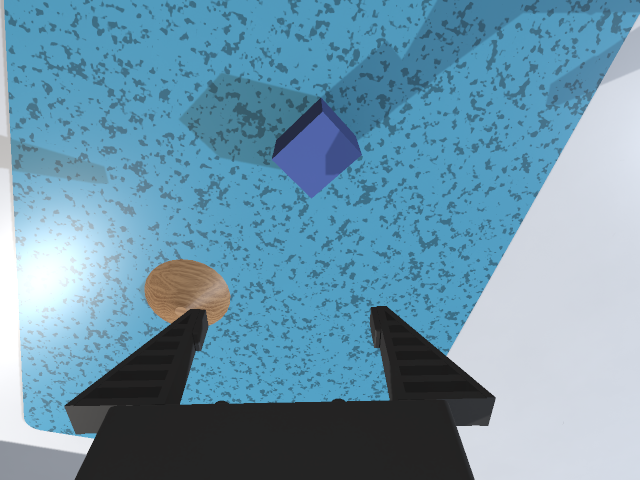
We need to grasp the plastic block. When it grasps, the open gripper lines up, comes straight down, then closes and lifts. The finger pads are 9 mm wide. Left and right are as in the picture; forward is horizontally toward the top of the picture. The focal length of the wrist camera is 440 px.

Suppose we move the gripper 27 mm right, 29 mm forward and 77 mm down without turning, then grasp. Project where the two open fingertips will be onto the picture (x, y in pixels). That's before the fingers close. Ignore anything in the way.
[280, 182] and [404, 181]

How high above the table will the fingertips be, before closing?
13 mm

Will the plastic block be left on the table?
Yes

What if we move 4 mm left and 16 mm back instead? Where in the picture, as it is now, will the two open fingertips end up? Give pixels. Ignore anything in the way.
[203, 347] and [359, 344]

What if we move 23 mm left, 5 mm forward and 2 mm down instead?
[151, 306] and [315, 303]

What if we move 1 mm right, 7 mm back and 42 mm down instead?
[227, 276] and [360, 274]

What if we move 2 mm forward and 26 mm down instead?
[219, 278] and [364, 276]

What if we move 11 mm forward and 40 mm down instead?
[221, 245] and [361, 244]

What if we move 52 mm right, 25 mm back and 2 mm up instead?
[333, 363] and [485, 360]

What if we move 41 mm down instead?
[223, 264] and [359, 262]
